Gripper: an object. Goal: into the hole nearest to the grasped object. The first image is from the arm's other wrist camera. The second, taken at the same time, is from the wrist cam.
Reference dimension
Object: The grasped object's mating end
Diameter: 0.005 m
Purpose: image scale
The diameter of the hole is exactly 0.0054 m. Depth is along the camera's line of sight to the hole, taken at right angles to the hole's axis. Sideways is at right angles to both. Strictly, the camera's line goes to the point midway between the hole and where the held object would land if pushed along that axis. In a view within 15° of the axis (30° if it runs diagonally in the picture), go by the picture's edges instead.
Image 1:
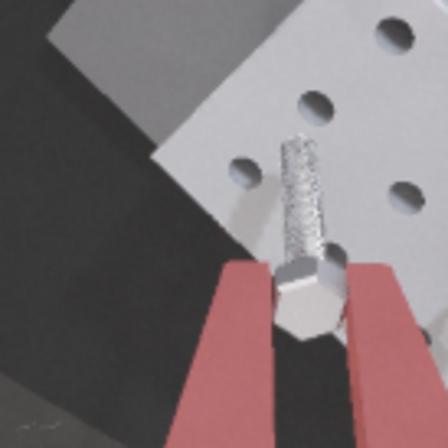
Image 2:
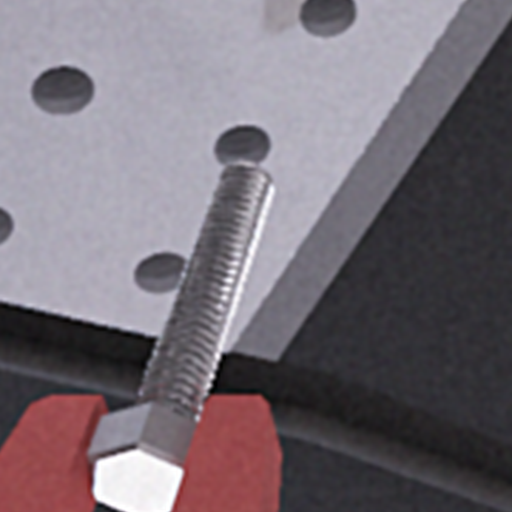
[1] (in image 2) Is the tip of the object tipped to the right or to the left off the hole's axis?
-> right
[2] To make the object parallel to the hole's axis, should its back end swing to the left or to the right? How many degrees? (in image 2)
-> 23° right
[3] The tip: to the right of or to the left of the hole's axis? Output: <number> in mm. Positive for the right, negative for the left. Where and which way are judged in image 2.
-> -0.4
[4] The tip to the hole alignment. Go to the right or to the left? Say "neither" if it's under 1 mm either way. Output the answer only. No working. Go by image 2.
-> neither
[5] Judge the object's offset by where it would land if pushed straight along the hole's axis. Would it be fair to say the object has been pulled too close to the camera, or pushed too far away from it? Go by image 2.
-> pulled
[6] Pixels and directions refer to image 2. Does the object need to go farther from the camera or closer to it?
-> Farther from the camera, by 2.3 mm.
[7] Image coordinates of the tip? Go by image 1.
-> (298, 149)
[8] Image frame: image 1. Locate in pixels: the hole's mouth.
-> (315, 108)
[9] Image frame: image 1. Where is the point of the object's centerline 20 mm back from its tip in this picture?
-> (304, 234)
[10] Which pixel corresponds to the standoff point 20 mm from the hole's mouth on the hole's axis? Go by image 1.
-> (259, 177)
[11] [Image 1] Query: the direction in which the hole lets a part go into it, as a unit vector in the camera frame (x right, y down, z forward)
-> [0.41, -0.48, 0.78]
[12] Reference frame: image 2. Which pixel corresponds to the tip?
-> (247, 180)
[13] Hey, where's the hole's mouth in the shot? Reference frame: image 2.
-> (242, 147)
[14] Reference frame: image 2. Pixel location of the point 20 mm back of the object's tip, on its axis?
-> (190, 341)
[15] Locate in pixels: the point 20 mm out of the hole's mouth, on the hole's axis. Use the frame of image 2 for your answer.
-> (282, 284)
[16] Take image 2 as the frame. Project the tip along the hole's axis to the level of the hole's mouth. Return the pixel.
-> (232, 129)
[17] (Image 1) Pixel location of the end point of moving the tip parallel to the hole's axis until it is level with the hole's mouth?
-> (318, 124)
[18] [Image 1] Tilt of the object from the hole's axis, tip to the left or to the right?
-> left
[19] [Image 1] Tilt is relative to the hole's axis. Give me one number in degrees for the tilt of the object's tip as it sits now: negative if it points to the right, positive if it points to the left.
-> +19°
